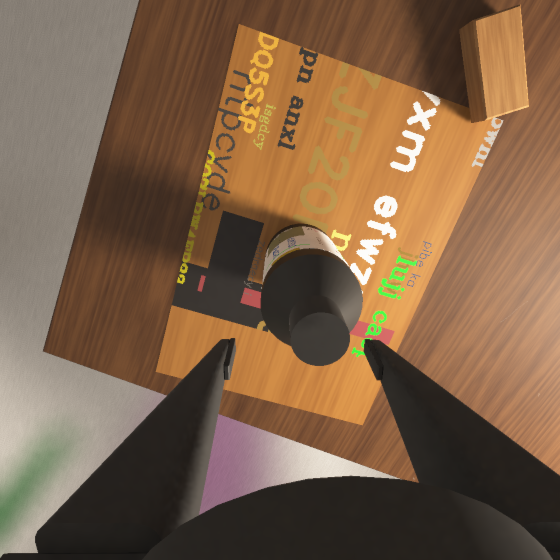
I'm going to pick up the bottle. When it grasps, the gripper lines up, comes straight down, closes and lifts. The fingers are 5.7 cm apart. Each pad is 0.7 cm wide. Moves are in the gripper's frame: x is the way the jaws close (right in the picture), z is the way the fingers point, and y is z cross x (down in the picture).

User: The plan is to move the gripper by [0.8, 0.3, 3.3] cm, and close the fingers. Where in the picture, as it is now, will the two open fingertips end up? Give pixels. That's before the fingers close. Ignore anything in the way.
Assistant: [257, 320] and [364, 321]

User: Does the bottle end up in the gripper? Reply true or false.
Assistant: true
